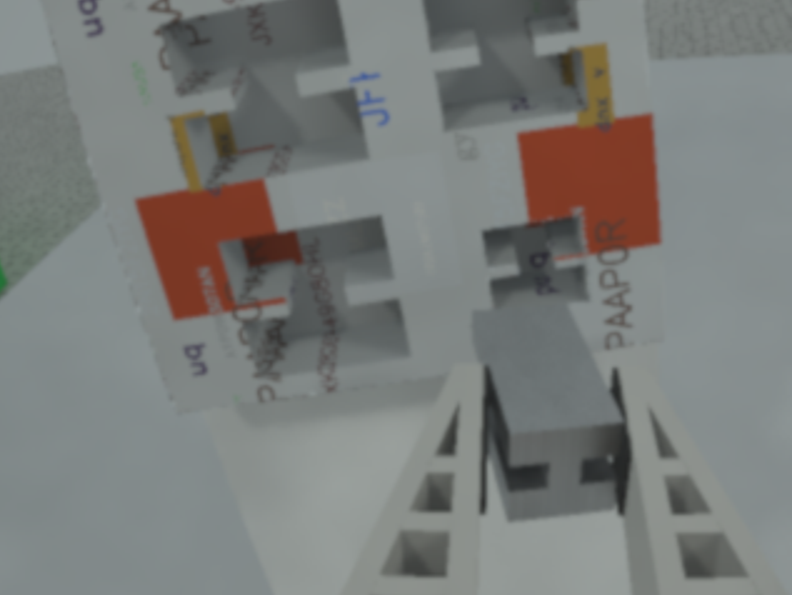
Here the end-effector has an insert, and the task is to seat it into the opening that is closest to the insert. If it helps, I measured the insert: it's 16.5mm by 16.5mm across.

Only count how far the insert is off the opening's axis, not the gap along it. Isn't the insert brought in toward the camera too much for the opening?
No
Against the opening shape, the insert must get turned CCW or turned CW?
CCW
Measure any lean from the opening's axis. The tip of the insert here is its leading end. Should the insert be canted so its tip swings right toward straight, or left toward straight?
Right
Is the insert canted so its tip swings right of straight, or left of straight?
Left
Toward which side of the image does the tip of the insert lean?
Left
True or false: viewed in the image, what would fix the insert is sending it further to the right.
True
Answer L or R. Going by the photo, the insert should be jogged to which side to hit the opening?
R
